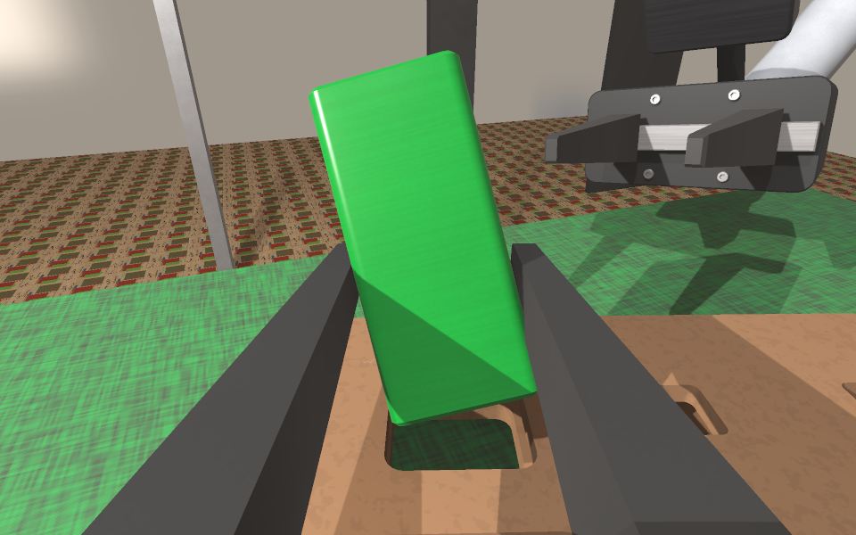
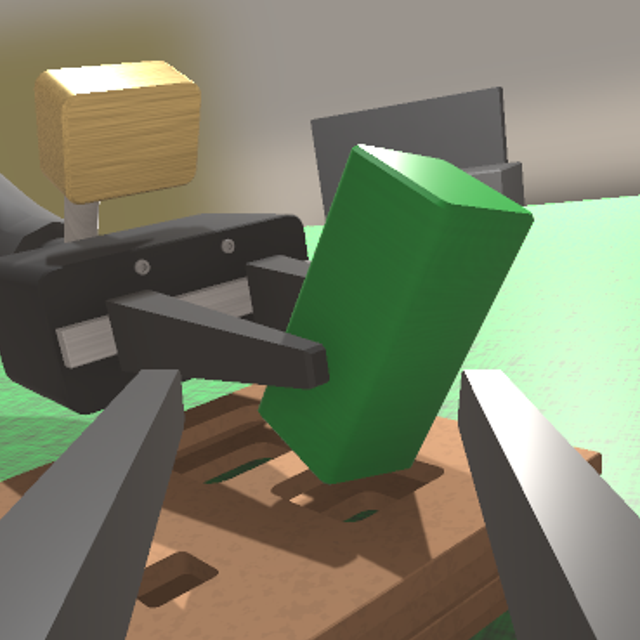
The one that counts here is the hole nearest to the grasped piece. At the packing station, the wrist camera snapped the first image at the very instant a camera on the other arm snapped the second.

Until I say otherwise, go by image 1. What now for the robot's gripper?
Swing the grasped piece's upper end 16° right and 26° toward the camera, pivoting on its tip. Shift the grasped piece 2.3 mm left and 4.7 mm away from the camera. Then push it straight in.
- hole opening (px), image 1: [457, 411]
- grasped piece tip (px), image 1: [466, 390]
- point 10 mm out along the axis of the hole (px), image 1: [458, 383]
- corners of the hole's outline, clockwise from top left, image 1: [391, 367], [514, 366], [541, 468], [382, 471]
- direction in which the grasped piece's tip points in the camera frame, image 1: [0.25, 0.97, 0.03]
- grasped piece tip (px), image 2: [333, 440]
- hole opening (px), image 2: [356, 480]
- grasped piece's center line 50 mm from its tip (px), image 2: [401, 283]
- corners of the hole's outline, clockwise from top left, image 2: [263, 490], [359, 444], [451, 470], [352, 526]
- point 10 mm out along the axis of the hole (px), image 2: [351, 448]
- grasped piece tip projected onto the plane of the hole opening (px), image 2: [340, 479]
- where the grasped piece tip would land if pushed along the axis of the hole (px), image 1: [465, 425]
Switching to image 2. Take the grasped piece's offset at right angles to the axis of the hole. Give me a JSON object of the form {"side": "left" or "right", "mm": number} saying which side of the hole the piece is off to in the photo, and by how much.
{"side": "left", "mm": 4.5}
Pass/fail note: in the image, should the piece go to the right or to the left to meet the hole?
To the right
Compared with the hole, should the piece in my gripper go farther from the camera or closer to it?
It should go closer to the camera.
